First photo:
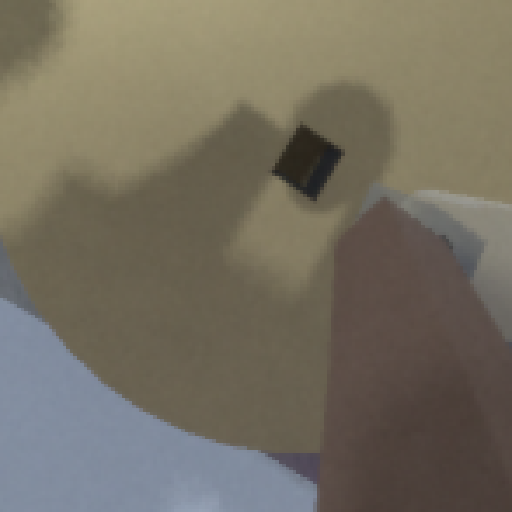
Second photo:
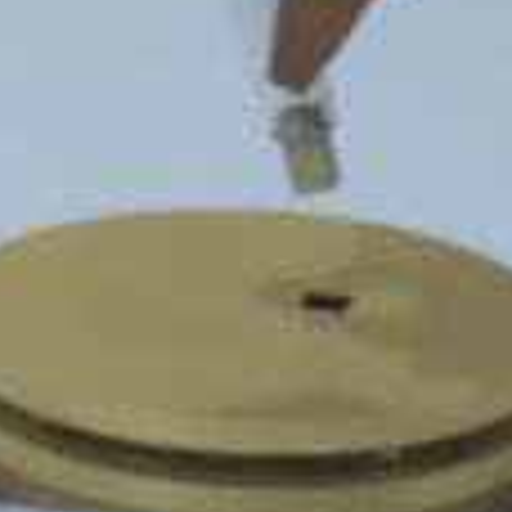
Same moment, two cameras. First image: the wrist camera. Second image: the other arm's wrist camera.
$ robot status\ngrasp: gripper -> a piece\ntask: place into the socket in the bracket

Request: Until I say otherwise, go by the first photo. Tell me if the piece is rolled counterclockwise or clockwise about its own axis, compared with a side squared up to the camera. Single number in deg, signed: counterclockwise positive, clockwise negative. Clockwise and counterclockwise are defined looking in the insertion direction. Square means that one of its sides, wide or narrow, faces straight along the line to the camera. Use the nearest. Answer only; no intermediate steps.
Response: -10
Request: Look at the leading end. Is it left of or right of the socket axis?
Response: right
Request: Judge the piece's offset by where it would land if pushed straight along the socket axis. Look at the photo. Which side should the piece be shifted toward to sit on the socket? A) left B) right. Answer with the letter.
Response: A
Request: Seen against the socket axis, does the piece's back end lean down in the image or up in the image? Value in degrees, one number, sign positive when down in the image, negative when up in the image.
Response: -12
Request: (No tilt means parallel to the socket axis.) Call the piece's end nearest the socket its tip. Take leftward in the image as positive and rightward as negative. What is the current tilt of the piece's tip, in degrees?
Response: 7°
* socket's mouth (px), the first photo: [307, 162]
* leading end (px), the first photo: [381, 225]
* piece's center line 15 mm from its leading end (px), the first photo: [479, 270]
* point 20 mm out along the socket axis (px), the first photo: [384, 254]
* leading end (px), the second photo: [318, 188]
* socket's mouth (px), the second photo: [325, 302]
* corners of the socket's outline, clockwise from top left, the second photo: [305, 292], [351, 296], [346, 312], [298, 308]
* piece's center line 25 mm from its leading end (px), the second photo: [270, 6]
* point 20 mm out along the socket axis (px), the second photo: [323, 152]
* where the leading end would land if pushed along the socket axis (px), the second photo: [319, 297]
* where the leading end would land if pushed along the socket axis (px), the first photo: [325, 162]
